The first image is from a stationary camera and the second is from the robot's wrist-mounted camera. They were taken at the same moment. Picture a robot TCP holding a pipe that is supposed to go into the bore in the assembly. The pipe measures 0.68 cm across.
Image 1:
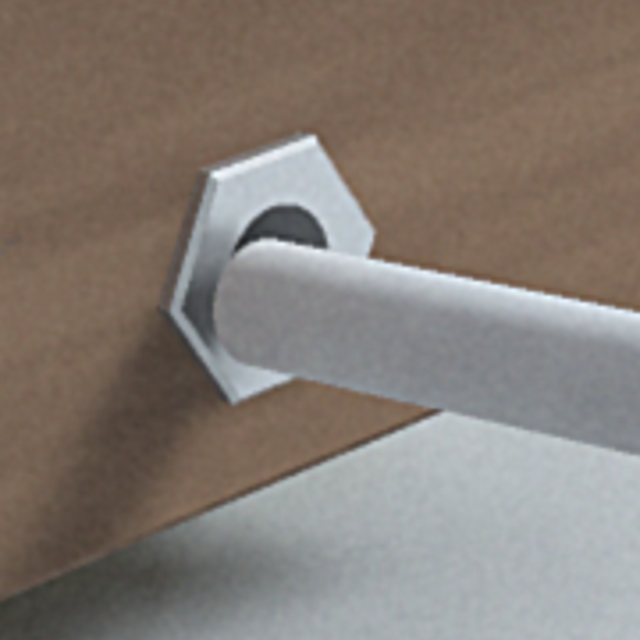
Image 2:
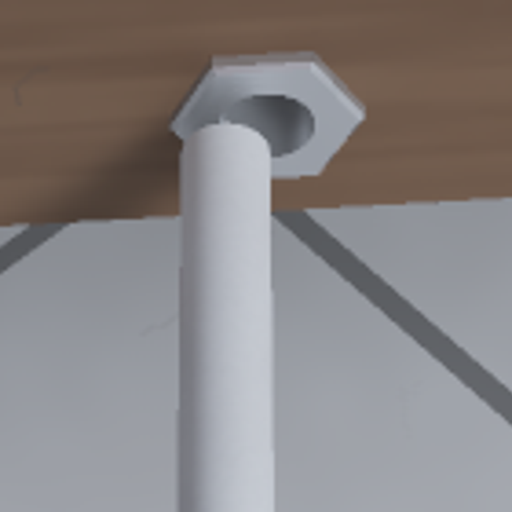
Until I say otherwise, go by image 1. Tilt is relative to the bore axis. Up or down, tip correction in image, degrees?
Up 2°
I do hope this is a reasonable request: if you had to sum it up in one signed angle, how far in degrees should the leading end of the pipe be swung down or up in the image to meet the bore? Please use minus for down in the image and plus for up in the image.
+2°
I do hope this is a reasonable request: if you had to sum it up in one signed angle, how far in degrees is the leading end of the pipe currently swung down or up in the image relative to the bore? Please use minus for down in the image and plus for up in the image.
-2°
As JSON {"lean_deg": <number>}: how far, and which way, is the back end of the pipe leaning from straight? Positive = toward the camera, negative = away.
{"lean_deg": 2}
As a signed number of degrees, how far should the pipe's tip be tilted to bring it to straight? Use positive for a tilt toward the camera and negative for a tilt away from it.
+2°
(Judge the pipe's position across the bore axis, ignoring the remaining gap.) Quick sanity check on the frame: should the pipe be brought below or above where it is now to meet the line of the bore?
Above
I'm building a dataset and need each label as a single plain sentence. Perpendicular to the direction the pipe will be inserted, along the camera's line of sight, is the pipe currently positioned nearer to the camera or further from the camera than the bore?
It is positioned nearer to the camera.
